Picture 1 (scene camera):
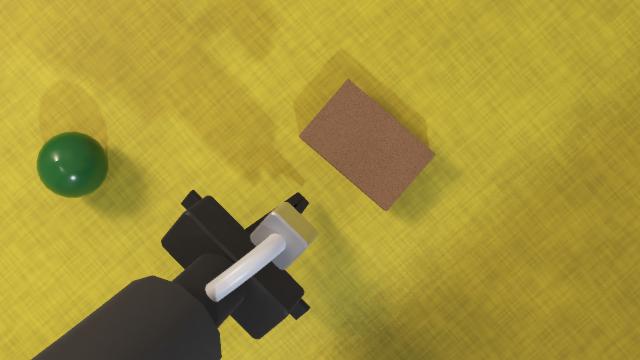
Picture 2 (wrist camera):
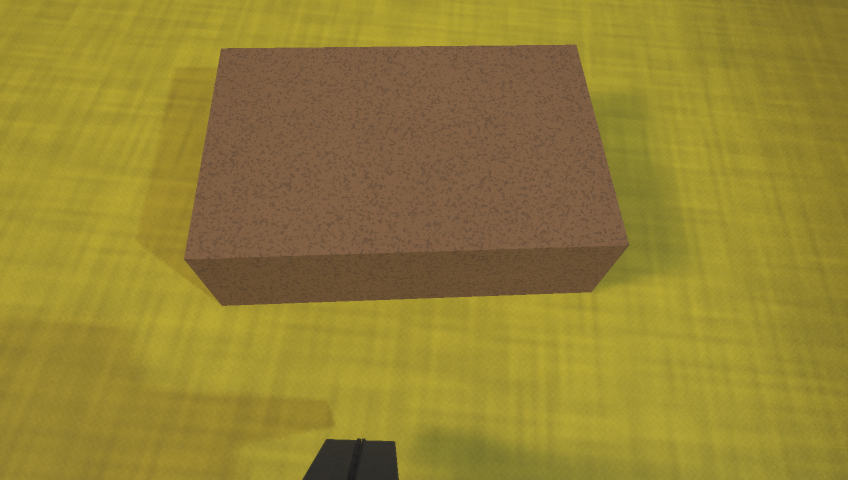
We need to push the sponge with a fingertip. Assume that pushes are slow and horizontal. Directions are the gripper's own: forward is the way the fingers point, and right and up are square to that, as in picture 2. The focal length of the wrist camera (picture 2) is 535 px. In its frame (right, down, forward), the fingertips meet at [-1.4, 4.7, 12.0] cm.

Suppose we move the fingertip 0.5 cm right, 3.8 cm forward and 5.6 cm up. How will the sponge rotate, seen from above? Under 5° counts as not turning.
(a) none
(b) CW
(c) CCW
a
